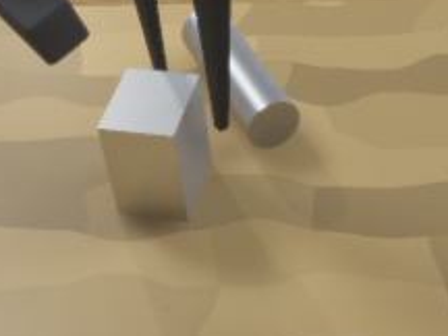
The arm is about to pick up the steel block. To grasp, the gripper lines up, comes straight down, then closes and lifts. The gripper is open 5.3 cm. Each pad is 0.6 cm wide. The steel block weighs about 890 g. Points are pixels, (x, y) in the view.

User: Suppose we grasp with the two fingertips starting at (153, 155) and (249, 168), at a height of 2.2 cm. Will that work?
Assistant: No.
